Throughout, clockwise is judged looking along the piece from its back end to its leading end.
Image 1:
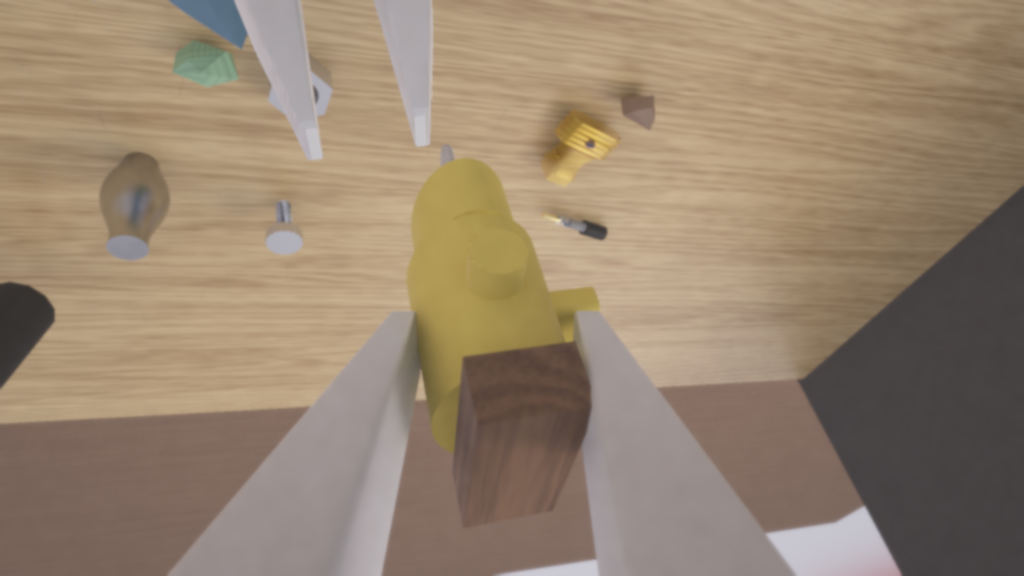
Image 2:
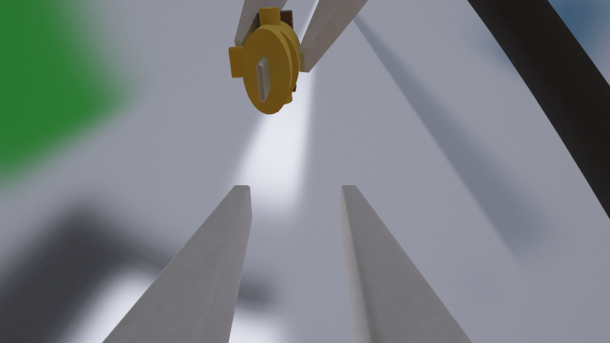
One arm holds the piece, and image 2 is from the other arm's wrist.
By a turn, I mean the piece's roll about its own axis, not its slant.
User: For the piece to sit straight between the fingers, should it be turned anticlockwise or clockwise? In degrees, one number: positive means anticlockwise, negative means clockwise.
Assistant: 6
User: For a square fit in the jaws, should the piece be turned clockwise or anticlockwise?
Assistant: Anticlockwise
